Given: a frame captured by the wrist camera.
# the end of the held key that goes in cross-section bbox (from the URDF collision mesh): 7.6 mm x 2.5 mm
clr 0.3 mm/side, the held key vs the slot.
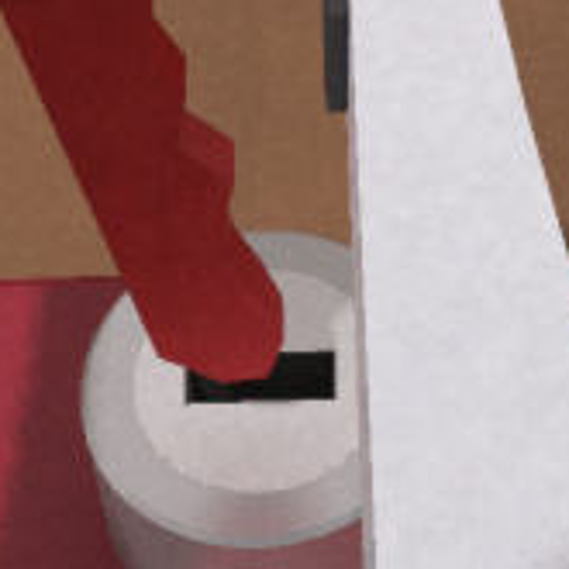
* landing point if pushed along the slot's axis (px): (258, 433)
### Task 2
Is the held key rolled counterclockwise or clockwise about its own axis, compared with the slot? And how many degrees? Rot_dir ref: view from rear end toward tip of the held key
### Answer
2 degrees counterclockwise
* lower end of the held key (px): (245, 357)
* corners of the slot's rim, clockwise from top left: (185, 355), (336, 350), (336, 400), (183, 405)
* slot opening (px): (260, 377)
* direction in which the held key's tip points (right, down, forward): [0.21, 0.69, 0.69]
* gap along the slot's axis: 7 mm
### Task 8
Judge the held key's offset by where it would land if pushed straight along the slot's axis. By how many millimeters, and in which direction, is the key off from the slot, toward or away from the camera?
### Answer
3 mm toward the camera
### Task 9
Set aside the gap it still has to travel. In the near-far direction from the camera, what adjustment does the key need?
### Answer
Move it farther from the camera.
